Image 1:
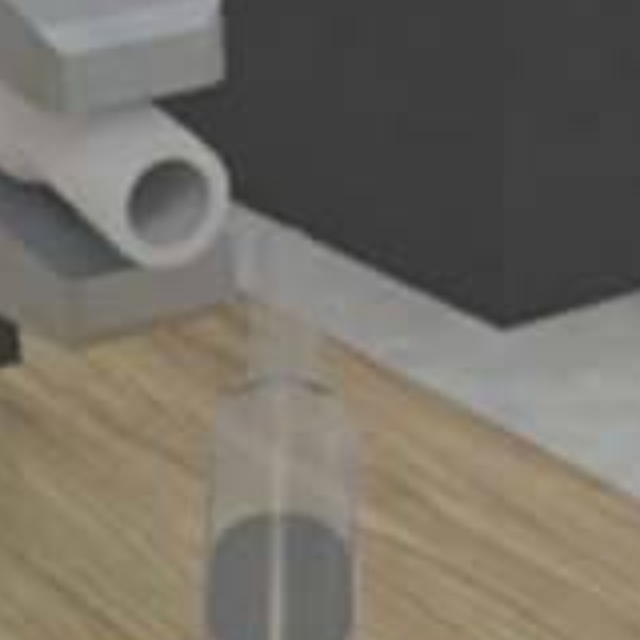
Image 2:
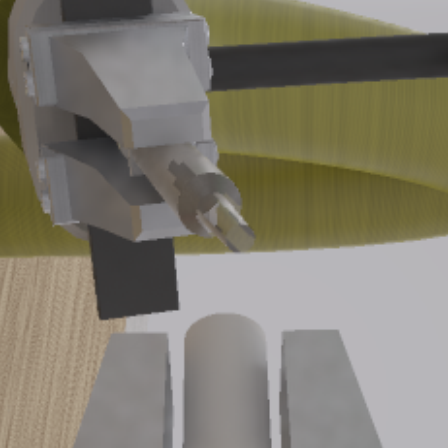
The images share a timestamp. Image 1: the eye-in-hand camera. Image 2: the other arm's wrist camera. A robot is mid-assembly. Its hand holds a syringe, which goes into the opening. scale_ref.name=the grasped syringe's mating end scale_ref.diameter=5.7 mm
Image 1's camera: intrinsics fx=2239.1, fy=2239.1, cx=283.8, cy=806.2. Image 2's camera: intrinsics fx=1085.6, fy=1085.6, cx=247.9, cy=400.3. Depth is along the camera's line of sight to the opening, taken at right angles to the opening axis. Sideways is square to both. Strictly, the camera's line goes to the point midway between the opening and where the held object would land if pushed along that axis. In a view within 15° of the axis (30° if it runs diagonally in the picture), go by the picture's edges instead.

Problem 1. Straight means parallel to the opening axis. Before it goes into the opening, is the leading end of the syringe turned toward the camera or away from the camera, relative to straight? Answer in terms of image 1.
away
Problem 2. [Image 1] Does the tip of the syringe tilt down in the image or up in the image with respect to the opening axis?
up
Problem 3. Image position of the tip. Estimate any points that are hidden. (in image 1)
[285, 250]
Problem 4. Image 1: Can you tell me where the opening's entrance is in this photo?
[169, 203]
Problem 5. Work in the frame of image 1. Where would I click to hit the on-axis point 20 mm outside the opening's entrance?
[266, 288]
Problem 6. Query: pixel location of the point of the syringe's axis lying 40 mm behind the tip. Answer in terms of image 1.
[280, 596]
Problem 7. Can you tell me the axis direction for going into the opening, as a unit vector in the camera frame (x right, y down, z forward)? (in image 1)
[-0.44, -0.54, 0.72]
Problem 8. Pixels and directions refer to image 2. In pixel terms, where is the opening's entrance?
[225, 341]
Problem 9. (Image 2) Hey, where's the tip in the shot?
[240, 238]
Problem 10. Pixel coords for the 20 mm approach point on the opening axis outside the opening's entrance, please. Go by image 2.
[223, 246]
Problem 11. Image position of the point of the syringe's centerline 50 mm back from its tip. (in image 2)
[181, 174]
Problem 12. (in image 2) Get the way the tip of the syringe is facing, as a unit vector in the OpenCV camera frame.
[0.24, 0.38, -0.89]
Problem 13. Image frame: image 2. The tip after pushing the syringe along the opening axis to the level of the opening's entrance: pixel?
[243, 330]
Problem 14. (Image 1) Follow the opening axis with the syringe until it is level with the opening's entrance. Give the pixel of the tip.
[189, 170]
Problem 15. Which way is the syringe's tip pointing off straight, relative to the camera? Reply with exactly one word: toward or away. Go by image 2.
toward
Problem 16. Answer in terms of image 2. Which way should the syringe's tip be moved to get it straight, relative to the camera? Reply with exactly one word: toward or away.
away
